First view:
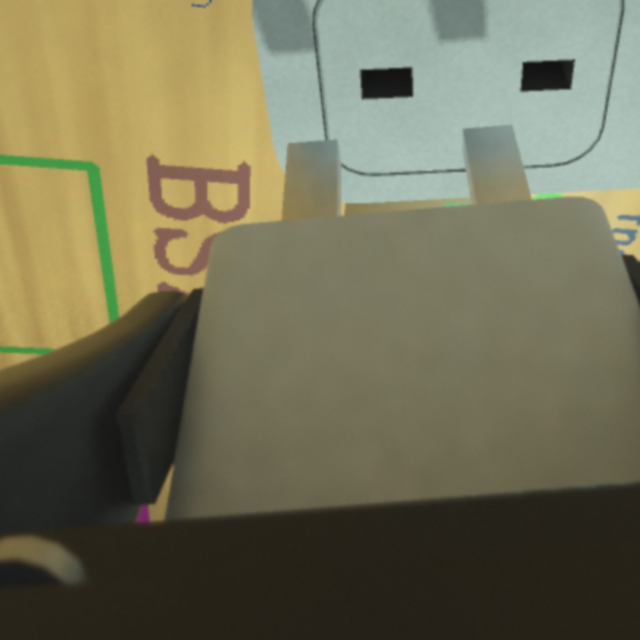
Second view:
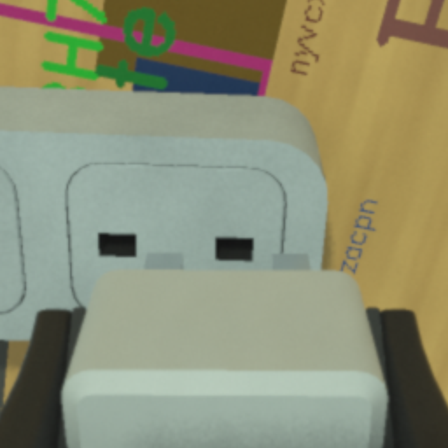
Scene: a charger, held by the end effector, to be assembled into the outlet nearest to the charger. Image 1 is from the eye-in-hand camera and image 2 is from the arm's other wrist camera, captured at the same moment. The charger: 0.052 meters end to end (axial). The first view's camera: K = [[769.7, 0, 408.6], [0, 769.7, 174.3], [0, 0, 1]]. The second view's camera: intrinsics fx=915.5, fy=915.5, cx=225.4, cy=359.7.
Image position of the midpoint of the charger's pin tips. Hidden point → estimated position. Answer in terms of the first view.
(400, 143)
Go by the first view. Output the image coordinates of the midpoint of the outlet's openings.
(467, 79)
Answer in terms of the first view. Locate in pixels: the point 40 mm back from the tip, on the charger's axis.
(426, 429)
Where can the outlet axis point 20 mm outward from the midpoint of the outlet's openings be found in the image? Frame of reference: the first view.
(487, 171)
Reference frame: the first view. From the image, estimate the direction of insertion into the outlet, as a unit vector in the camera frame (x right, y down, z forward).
[-0.06, -0.63, 0.77]
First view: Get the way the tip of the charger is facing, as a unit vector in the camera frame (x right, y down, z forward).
[-0.07, -0.67, 0.74]
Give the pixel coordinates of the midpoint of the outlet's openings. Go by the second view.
(175, 247)
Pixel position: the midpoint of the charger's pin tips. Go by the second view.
(227, 262)
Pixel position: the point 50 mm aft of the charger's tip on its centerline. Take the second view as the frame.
(224, 421)
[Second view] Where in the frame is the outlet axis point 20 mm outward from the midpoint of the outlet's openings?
(170, 299)
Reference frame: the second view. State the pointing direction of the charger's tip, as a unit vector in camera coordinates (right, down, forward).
[0.01, -0.51, 0.86]
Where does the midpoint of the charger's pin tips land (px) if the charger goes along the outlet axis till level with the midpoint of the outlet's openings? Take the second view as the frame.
(227, 237)
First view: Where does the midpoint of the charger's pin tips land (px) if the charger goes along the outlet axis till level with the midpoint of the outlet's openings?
(397, 98)
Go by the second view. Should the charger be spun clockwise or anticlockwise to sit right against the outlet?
clockwise
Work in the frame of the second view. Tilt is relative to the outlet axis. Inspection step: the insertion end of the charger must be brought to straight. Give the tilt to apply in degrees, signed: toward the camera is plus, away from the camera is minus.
3°
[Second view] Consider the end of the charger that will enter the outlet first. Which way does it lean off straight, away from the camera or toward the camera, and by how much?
Away from the camera, 3°
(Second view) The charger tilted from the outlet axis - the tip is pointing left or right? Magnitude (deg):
Right, 1°
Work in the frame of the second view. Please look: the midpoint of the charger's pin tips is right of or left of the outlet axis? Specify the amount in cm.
Right, 1.0 cm
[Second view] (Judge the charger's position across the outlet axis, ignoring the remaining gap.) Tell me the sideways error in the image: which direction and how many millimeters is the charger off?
Right, 10 mm
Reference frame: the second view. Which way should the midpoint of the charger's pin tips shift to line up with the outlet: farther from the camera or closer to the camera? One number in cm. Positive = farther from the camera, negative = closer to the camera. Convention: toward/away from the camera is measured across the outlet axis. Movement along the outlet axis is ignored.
0.3
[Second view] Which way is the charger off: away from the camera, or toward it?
toward
